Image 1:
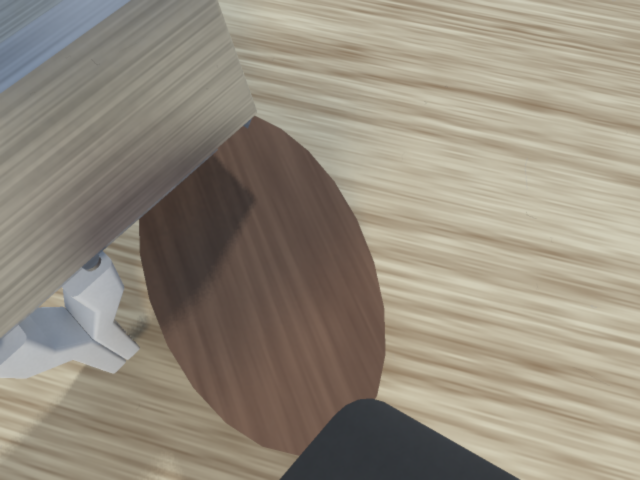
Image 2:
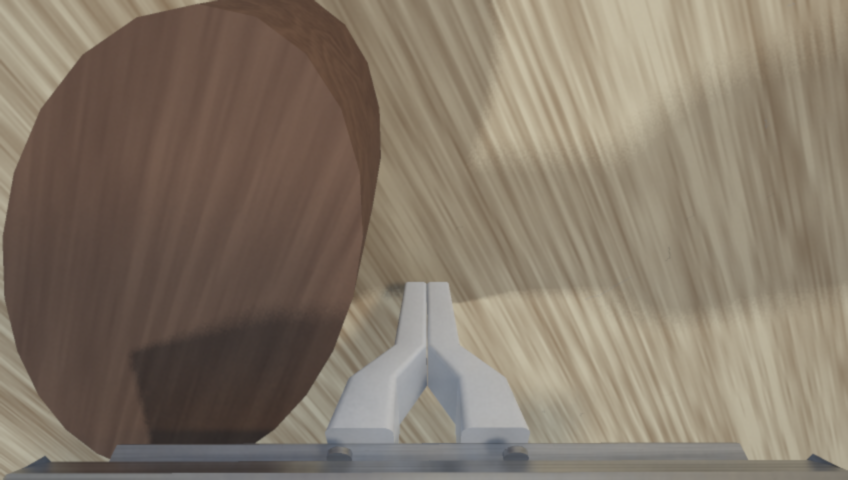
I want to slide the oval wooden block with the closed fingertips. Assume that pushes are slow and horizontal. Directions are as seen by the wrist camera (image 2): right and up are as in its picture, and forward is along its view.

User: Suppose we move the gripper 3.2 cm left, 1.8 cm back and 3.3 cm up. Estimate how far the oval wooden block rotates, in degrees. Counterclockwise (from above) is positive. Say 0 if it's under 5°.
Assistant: 26

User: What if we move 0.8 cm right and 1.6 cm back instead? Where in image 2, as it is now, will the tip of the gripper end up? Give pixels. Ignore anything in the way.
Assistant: [457, 313]
